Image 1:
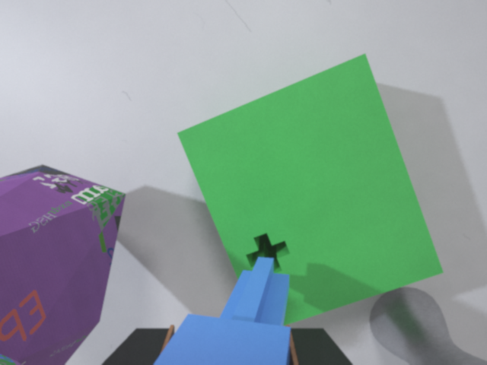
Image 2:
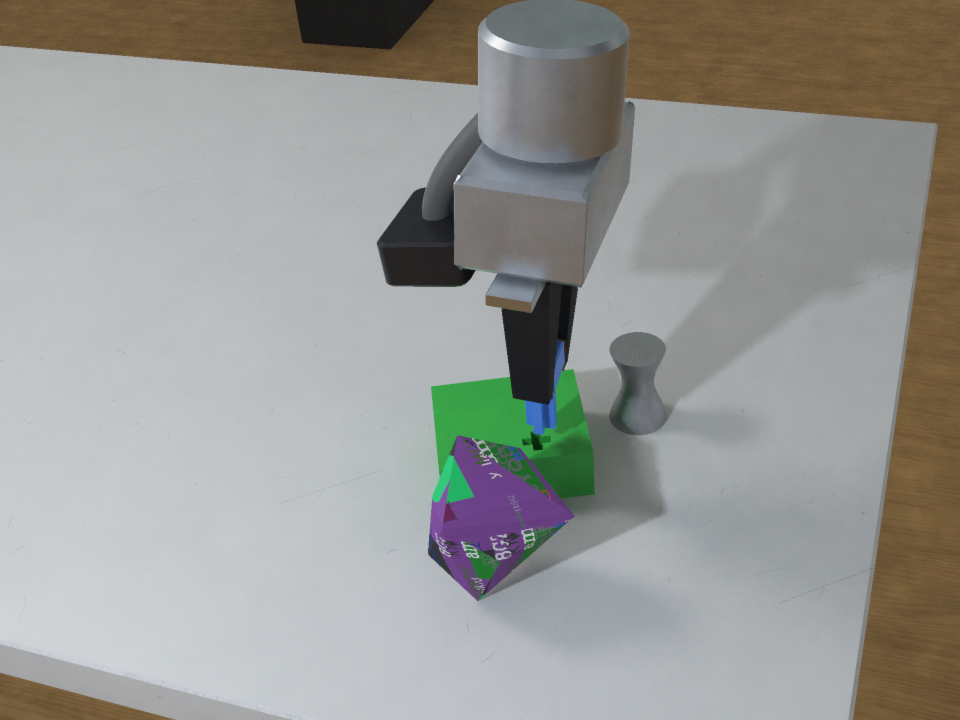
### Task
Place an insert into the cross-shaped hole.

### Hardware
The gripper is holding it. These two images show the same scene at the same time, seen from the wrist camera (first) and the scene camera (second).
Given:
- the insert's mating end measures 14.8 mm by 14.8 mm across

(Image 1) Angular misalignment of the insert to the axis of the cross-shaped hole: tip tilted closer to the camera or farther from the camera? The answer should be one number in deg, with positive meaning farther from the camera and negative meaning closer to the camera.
-3

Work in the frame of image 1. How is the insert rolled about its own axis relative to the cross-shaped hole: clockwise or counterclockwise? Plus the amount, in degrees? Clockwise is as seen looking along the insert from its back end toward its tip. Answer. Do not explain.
22 degrees clockwise

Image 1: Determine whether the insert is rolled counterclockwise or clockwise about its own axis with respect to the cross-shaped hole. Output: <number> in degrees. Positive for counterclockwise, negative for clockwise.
-22

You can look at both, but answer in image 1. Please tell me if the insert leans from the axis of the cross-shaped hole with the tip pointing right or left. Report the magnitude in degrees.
8 degrees right

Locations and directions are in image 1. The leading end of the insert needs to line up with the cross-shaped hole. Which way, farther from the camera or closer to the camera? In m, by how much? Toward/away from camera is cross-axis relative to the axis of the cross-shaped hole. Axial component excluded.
0.0036 m closer

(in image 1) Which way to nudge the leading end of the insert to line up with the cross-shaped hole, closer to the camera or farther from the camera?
closer
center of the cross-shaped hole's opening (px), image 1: (267,254)
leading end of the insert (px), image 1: (266,278)
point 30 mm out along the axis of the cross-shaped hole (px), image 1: (268,293)
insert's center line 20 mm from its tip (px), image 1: (254,314)
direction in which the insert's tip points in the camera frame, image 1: [0.22, -0.16, 0.96]
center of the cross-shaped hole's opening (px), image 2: (536,440)
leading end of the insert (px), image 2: (542,423)
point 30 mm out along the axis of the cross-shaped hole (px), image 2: (533,396)
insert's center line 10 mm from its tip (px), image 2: (541,411)
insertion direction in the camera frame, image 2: [0.08, 0.78, 0.62]
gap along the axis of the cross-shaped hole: 0.0127 m
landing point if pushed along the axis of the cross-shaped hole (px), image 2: (543,442)
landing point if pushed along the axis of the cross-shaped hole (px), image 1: (266,263)
